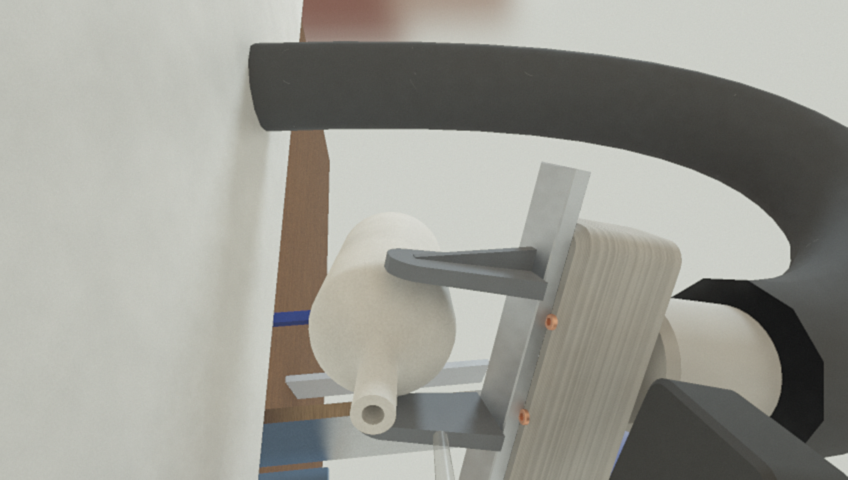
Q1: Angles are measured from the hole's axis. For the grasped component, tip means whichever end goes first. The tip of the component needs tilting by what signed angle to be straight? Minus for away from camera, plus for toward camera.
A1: +4°
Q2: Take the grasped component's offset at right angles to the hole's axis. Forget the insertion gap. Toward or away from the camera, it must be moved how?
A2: Toward the camera
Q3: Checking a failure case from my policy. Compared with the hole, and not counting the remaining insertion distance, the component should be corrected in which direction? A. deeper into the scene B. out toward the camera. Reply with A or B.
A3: B
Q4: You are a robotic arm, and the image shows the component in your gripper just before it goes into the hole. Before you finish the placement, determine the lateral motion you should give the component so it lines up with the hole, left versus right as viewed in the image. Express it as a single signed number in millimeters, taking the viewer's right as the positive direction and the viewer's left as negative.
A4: -16 mm
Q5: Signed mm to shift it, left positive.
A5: 16 mm
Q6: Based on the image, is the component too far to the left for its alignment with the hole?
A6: No
